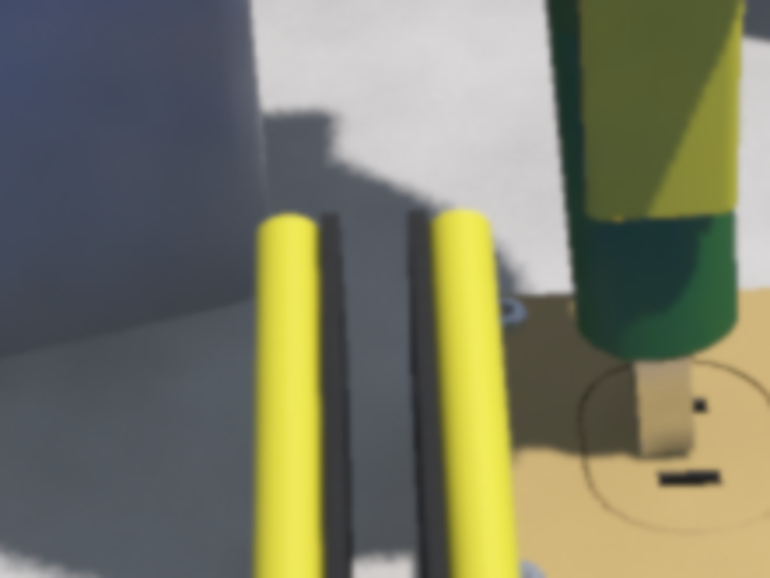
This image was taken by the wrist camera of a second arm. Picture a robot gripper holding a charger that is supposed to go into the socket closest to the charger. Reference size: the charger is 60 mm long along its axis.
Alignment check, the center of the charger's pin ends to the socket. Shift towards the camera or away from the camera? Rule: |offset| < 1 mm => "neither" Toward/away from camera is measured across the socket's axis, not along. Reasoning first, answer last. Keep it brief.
Tip at (662, 416), socket at (682, 441)
Gap along the axis ≈ 0.8 mm
Pushed straight in, it lands at (662, 421)
Its miss has a component of 17.9 px away from the camera
Scale that way ≈ 5.59 px/mm
Offset = 17.9 / 5.59 = 3.2 mm
So: towards

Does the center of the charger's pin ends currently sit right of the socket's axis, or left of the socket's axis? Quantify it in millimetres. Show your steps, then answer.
Tip at (662, 416), socket at (682, 441)
Gap along the axis ≈ 0.8 mm
Pushed straight in, it lands at (662, 421)
Its miss has a component of 21.9 px left
Scale that way ≈ 8.3 px/mm
Offset = 21.9 / 8.3 = 2.6 mm
So: left, 2.6 mm

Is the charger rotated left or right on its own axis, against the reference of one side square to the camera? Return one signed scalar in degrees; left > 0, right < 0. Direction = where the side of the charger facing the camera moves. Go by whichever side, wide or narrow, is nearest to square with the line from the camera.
-4

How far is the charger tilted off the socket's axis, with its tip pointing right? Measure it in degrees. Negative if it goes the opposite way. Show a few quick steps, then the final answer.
Tip at (662, 416)
20 mm back along its center line: (653, 282)
If it were straight, that would be at (671, 286)
The difference has a component of 17.9 px left
At about 8.68 px/mm, that's 17.9 / 8.68 = 2.1 mm
Its tail end leans asin(2.1 / 20) = 6° that way, so its tip points right
So: +6

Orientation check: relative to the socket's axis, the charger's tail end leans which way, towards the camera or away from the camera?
away
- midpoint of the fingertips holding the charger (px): (648, 133)
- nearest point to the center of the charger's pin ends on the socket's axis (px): (683, 436)
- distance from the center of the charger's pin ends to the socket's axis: 4.1 mm
